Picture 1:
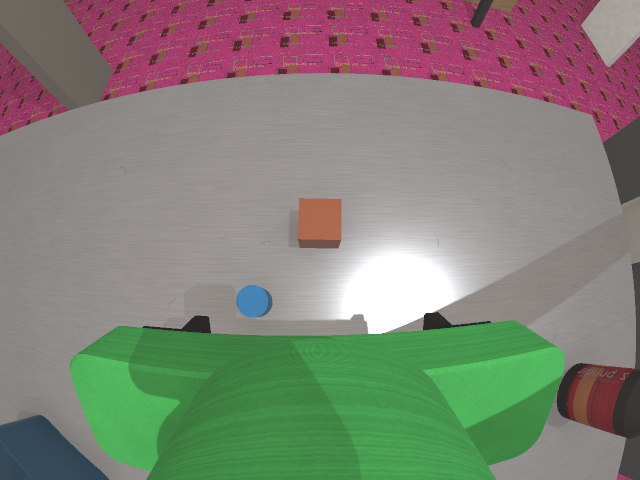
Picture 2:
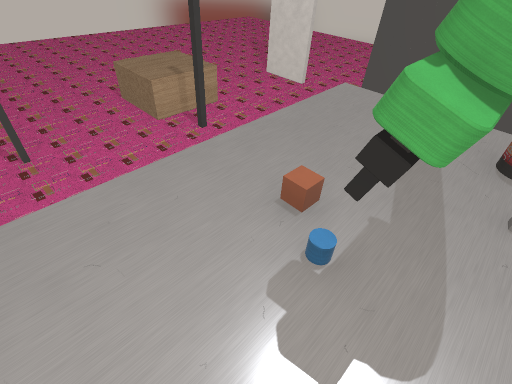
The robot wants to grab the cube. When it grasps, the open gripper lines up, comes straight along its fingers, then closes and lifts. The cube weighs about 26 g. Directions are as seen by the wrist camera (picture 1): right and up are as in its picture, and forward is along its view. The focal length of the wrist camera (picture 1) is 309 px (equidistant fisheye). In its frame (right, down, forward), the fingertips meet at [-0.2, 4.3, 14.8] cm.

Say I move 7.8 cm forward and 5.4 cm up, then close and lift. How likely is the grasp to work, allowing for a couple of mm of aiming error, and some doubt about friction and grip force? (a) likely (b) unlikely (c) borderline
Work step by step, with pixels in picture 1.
Open fingertips: [245, 226] and [390, 224]
Their height above the table: 2.4 cm
Way in: clear.
The fingers overlap it by 1.0 cm from their tips.
Width at the pads: 3.0 cm
Once gripped, the pads press on it head-on.
Weight: about 26 g
Center of mass: [319, 224]
The pads can hold that.
Answer: a

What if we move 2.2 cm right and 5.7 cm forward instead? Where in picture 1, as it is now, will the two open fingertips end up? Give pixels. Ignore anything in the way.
[270, 304] and [426, 300]

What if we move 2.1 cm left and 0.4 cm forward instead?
[178, 321] and [381, 322]

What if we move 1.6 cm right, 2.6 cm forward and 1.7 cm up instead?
[250, 286] and [434, 282]

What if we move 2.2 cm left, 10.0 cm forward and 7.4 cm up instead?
[226, 203] and [357, 201]

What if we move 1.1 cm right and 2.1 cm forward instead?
[240, 317] and [428, 312]

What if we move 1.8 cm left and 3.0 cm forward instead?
[200, 311] and [378, 311]

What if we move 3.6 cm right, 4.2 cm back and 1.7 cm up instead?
[264, 316] and [532, 301]

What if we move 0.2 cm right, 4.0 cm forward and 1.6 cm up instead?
[234, 284] and [406, 282]
